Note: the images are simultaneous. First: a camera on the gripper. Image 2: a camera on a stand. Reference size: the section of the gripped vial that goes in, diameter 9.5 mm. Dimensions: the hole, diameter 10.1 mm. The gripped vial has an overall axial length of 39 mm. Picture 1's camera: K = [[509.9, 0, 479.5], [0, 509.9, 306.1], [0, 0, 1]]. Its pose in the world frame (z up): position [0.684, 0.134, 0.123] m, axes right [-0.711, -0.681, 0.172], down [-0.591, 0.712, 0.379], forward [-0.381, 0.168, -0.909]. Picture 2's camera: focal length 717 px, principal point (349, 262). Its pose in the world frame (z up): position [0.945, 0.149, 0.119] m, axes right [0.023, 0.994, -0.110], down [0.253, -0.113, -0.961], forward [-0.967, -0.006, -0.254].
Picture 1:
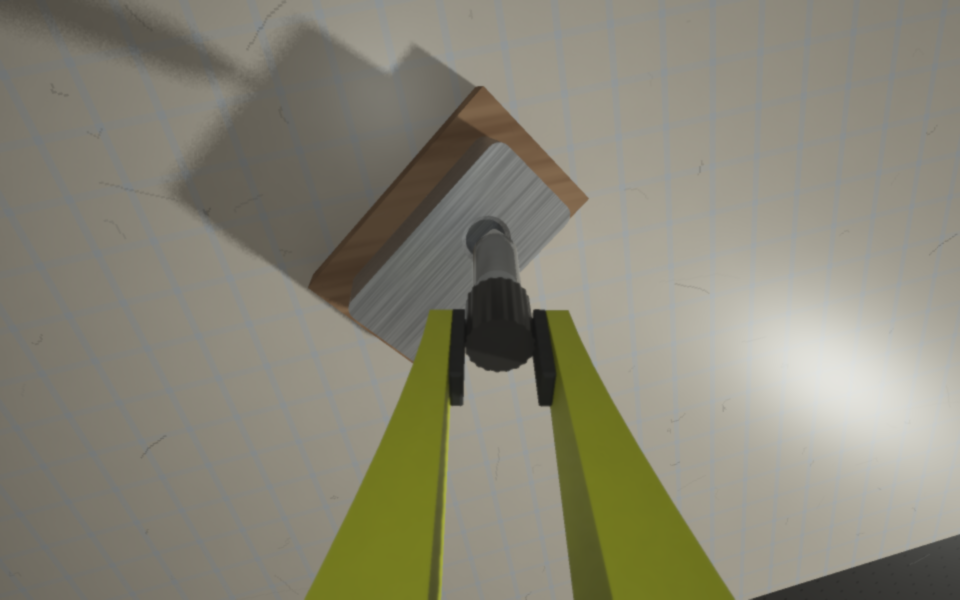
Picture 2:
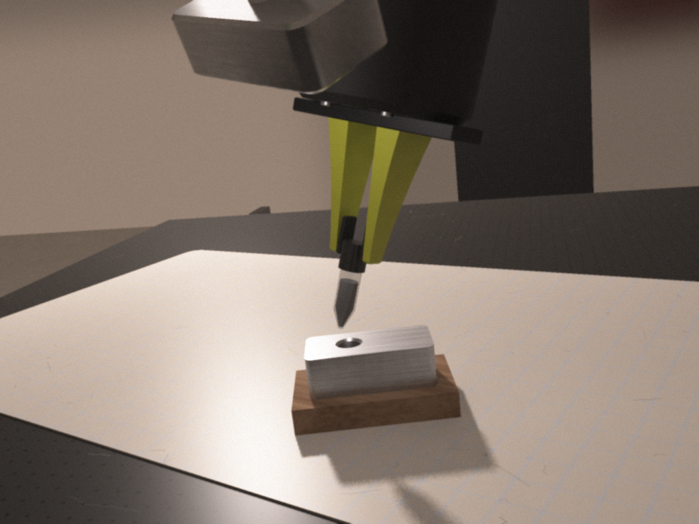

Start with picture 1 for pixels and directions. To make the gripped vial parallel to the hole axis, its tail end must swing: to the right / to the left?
Right
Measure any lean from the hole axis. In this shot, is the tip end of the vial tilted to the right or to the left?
It's tilted to the right.
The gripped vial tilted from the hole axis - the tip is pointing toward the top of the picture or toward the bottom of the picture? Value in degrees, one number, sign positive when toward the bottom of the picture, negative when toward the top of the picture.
-14
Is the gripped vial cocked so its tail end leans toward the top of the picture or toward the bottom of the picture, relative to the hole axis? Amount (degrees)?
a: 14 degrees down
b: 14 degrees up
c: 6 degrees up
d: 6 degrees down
a
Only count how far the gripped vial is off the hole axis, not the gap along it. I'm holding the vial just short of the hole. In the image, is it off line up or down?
up
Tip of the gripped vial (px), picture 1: (494, 233)
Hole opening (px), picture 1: (486, 240)
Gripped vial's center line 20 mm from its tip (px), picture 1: (496, 282)
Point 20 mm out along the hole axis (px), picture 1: (504, 265)
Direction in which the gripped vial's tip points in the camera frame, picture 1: [0.00, -0.60, 0.80]
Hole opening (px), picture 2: (348, 342)
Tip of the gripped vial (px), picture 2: (340, 328)
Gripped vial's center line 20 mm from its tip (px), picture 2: (348, 284)
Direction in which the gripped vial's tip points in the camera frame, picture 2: [-0.18, 0.96, 0.19]
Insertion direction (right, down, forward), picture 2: [0.11, 0.96, 0.25]
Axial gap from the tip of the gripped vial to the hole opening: 8.4 mm
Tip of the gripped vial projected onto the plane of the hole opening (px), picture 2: (342, 345)
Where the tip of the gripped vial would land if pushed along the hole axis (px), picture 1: (487, 225)
